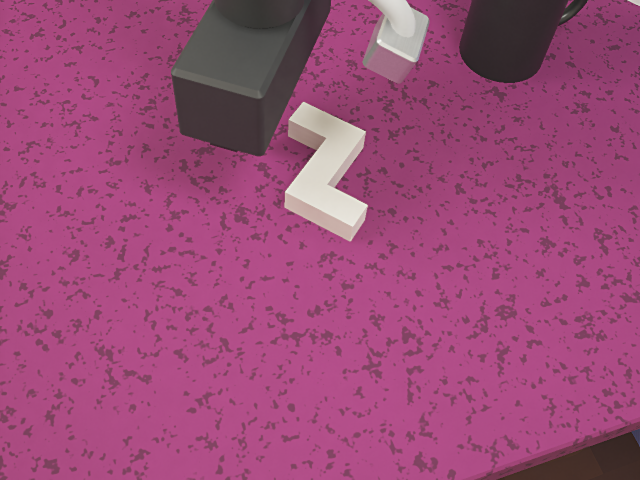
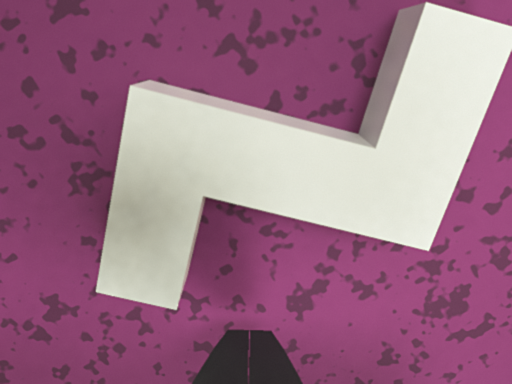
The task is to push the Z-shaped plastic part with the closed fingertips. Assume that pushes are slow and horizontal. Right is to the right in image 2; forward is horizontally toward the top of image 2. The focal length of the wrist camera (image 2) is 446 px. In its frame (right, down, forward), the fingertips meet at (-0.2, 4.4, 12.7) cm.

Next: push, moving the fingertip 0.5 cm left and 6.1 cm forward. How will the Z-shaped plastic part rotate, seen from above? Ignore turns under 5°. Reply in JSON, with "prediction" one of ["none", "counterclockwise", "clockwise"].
{"prediction": "clockwise"}

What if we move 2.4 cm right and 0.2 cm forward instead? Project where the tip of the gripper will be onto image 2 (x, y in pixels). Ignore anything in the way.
(332, 340)

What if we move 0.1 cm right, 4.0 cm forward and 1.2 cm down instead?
(254, 199)
